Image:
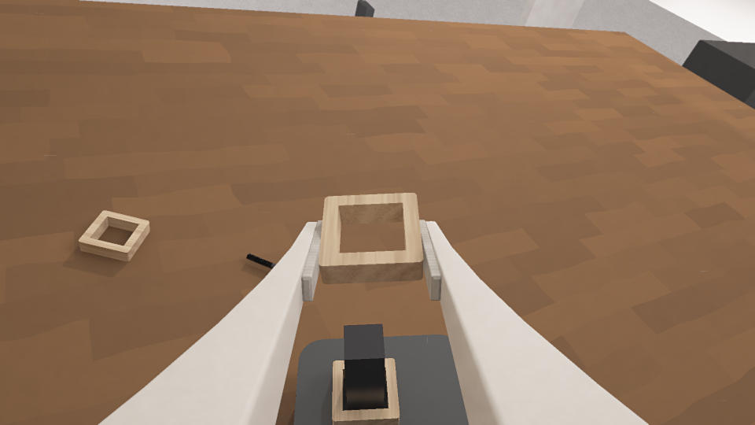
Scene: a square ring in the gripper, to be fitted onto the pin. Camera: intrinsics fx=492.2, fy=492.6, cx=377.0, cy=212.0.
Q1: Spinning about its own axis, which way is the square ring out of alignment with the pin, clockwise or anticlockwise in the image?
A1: It's out clockwise.
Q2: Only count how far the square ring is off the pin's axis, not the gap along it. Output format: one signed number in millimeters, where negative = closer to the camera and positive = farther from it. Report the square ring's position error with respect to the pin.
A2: -4.8
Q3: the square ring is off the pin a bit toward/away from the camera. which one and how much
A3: toward, 4.8 mm
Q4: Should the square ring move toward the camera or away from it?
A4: away
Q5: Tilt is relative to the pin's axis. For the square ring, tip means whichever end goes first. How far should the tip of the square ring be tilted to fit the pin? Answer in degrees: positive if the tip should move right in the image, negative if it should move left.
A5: -3°
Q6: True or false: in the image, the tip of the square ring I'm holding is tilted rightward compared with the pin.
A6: True
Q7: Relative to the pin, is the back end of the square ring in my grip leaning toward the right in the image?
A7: No
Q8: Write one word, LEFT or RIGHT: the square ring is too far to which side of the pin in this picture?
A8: RIGHT
